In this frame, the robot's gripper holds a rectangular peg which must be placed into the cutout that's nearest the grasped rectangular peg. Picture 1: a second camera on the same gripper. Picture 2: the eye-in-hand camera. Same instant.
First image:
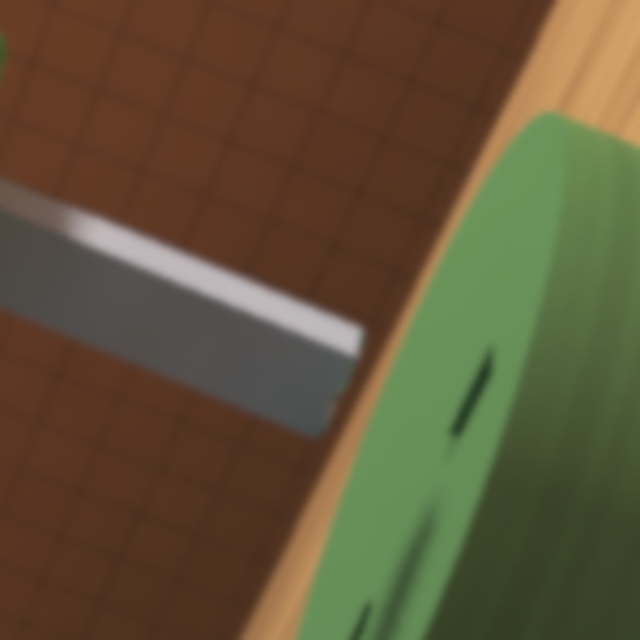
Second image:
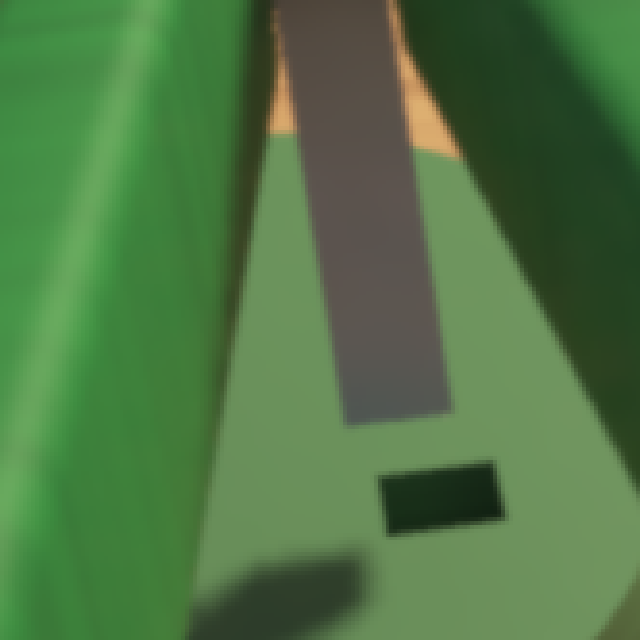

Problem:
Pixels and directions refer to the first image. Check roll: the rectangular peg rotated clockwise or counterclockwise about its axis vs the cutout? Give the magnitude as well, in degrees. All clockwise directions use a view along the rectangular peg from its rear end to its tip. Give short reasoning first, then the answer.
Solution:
Across its tip, its midline runs from (323, 425) to (362, 344)
Matched to the cutout, that would run from (323, 425) to (362, 344)
So it's rolled about 0°
Answer: 0°
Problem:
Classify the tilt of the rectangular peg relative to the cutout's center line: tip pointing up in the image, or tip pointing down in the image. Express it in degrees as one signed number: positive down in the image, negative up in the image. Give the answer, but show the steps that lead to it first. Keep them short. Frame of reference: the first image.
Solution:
Tip at (342, 385)
20 mm back along its center line: (86, 278)
If it were straight, that would be at (83, 285)
The difference has a component of 7.1 px up in the image
At about 14.07 px/mm, that's 7.1 / 14.07 = 0.5 mm
Its rear end leans asin(0.5 / 20) = 1° that way, so its tip points down in the image
Answer: 1
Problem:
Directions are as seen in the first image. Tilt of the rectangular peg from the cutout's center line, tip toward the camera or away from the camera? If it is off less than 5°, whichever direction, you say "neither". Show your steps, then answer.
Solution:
If it were straight, the rectangular peg would be seen about 83° from end-on
It's seen about 84° from end-on
Its rear end leans 84 - 83 = 1° away from the camera, so its tip points toward the camera
Answer: neither
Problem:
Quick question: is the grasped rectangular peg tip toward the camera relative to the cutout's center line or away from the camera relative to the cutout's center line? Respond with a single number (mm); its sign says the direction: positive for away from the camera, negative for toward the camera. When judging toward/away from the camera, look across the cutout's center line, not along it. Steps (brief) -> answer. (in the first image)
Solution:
The first image: tip at (342, 385), cutout at (469, 404)
The second image: tip at (396, 401), cutout at (440, 498)
Let g be the gap along the axis, d the offset away from the first image's camera, and s the offset downward in the first image
s ≈ 2.0 mm
In the first image it looks 9.0 mm out along the axis: 0.98 g + 0.18 d = 9.0
In the second image it looks 5.9 mm out along the axis: 0.7 g + 0.62 d - 0.34 s = 5.9
Solving: g = 9.1 mm, d = 0.3 mm
Answer: 0.3
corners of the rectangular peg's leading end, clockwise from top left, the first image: (365, 331), (359, 357), (320, 440), (326, 412)
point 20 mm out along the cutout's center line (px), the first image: (213, 305)
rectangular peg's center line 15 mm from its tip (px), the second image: (365, 210)
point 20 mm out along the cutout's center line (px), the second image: (399, 256)
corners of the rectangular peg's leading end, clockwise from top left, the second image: (339, 386), (446, 372), (454, 417), (345, 431)
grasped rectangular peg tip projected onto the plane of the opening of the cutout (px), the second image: (415, 510)
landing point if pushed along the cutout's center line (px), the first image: (458, 430)
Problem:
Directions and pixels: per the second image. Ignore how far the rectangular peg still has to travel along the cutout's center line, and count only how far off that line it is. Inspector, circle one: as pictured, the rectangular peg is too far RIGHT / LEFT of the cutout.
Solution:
Left
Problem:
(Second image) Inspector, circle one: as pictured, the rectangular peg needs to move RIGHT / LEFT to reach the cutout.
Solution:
Right
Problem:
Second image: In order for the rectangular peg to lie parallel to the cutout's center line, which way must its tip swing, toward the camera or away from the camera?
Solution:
away
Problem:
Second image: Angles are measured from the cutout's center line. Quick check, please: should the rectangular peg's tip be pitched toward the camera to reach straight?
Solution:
No
